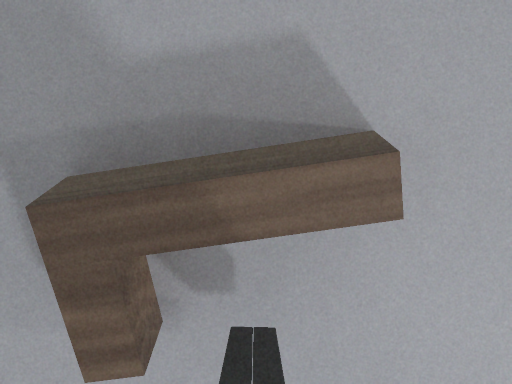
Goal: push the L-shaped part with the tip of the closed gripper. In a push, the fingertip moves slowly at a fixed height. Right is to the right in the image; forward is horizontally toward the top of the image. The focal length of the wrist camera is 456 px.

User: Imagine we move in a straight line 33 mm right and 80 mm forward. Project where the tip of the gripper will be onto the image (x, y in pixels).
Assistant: [388, 67]

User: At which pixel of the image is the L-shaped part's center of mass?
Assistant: [186, 226]

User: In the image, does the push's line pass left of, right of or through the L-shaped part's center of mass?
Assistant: Right of it

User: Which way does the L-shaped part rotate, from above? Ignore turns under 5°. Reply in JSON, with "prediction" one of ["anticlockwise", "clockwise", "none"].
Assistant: {"prediction": "anticlockwise"}
